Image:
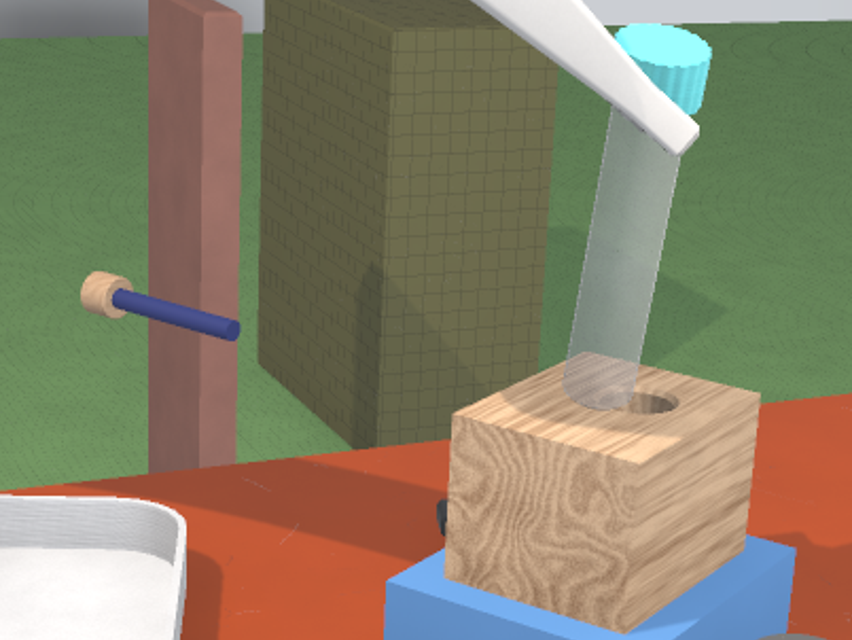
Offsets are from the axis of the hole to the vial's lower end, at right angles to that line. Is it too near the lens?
Yes
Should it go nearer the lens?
No
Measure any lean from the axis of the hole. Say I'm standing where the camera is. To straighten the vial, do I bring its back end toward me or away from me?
Away
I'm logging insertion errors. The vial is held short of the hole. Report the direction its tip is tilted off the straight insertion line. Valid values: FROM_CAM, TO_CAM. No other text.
FROM_CAM
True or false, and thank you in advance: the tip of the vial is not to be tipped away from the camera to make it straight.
True
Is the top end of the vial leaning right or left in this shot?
Right.
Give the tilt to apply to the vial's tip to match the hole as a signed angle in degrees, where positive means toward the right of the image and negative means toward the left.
+5°
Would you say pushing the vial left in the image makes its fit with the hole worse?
Yes
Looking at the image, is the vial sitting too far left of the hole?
Yes
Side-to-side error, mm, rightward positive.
-11 mm
